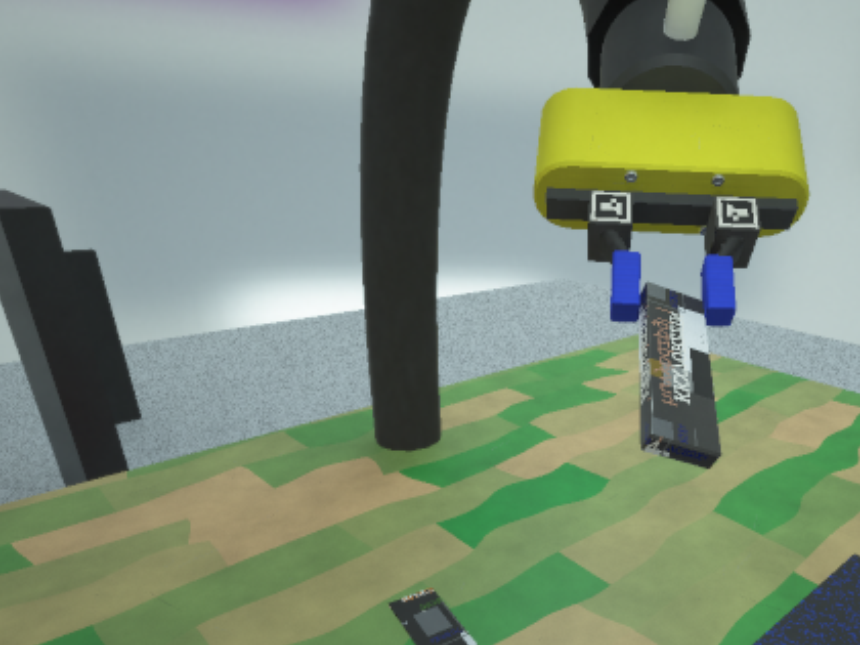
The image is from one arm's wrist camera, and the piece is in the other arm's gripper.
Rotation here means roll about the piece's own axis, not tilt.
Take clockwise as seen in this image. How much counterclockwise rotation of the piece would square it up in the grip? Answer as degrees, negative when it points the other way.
18
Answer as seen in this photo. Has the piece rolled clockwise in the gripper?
Yes
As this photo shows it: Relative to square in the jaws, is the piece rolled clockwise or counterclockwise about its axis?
Clockwise
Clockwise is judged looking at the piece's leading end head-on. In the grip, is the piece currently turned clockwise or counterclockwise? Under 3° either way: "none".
Clockwise
